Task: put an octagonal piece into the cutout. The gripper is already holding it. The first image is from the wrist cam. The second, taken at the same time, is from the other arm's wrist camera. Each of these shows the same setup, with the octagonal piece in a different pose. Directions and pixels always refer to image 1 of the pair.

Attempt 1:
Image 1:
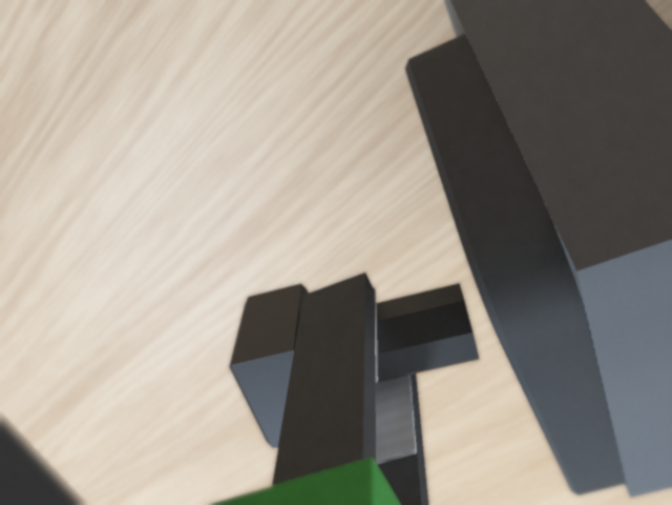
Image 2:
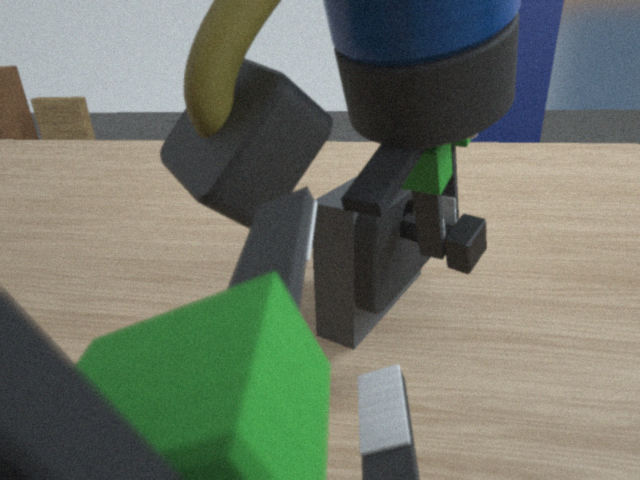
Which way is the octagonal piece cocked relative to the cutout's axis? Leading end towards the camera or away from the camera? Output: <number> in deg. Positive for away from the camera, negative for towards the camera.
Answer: 6

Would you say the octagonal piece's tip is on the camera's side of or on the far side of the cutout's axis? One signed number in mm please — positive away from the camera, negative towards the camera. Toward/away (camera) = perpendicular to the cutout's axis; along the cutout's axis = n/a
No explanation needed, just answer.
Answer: -10.9

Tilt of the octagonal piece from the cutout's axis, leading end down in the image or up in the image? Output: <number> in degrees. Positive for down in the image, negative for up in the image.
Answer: 5
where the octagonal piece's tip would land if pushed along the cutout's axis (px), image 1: (495, 313)
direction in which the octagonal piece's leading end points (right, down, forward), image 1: [0.96, -0.25, -0.16]

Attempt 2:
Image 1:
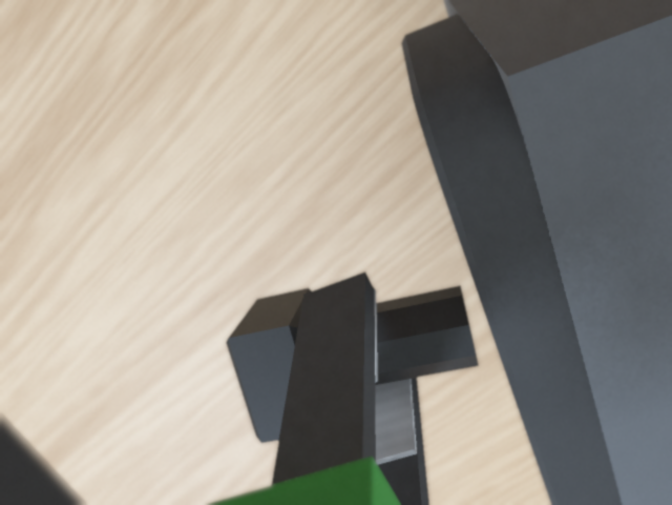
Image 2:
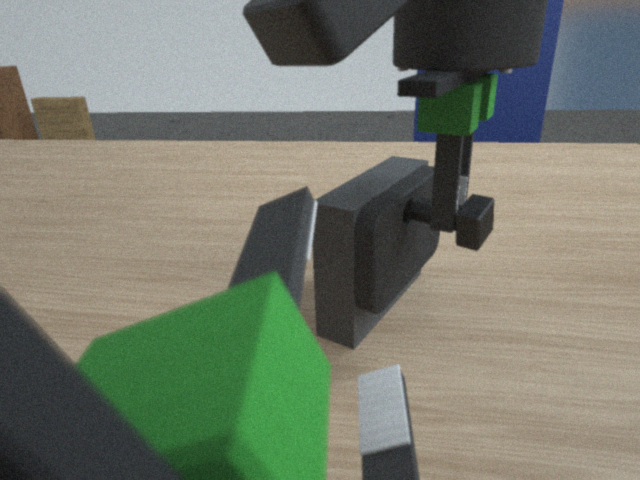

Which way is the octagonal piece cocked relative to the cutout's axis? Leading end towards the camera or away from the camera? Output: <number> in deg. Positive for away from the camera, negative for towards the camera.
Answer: 3

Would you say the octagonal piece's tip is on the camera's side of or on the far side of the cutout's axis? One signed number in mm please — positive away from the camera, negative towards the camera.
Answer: -1.6

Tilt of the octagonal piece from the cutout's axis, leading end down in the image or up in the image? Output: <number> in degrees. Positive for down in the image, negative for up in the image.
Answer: 5
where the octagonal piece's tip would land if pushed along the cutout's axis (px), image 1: (488, 319)
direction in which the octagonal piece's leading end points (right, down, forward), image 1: [0.96, -0.22, -0.18]

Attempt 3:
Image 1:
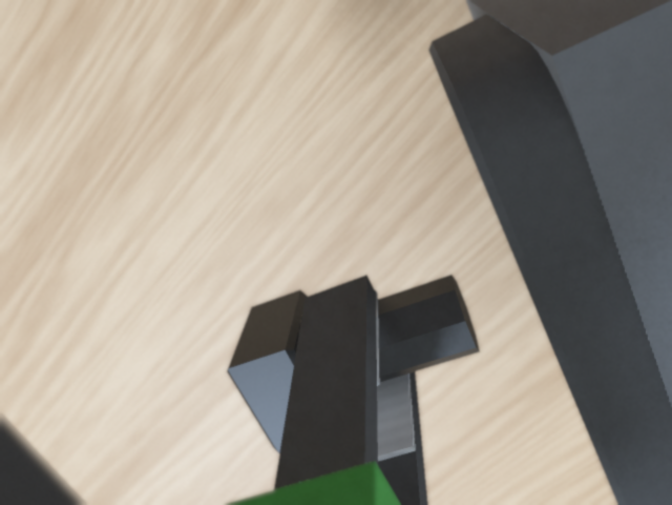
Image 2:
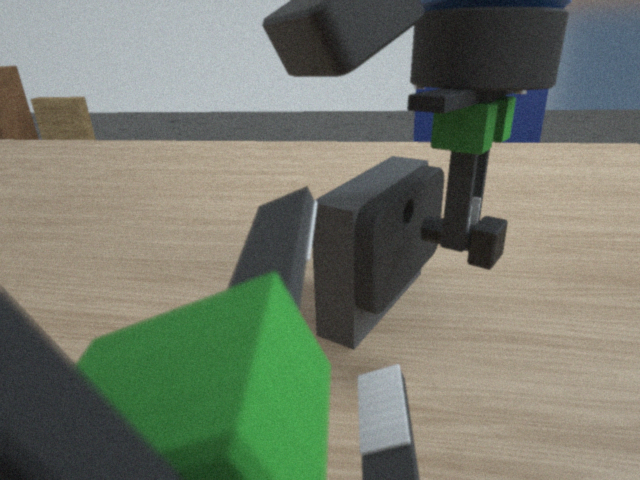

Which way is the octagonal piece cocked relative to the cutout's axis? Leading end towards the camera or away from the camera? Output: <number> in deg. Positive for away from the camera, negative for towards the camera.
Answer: 2

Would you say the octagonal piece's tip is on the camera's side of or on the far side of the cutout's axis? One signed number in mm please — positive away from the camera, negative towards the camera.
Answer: 4.0

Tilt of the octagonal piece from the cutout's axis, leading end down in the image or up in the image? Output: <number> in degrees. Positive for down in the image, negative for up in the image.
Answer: 2
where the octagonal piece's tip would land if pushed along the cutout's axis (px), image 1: (528, 290)
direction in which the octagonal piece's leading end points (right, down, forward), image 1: [0.91, -0.33, -0.24]
